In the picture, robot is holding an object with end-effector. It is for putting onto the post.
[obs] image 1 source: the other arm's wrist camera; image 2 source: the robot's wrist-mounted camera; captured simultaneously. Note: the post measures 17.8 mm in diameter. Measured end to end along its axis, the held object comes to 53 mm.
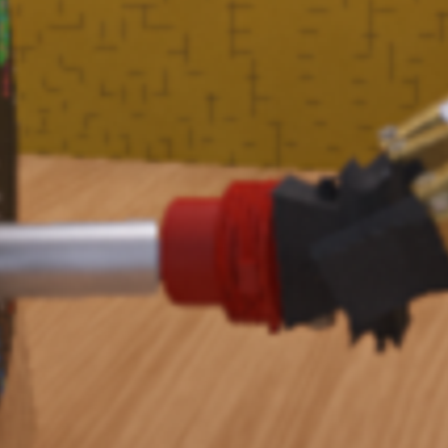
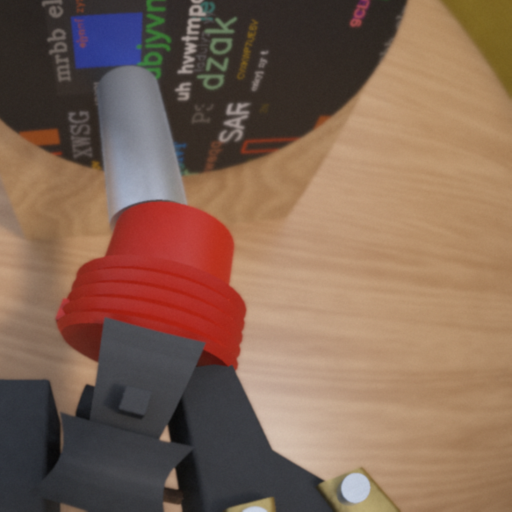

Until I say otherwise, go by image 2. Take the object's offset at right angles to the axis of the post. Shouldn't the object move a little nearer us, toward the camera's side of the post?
Yes
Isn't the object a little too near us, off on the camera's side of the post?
No
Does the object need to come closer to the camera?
Yes.
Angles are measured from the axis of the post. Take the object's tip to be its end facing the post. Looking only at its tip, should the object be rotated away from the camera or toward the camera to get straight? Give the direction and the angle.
Toward the camera, 9°
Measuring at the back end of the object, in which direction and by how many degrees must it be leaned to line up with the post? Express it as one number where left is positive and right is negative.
-20°
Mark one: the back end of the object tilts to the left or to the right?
left
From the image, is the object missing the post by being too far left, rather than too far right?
No
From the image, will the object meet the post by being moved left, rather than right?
Yes
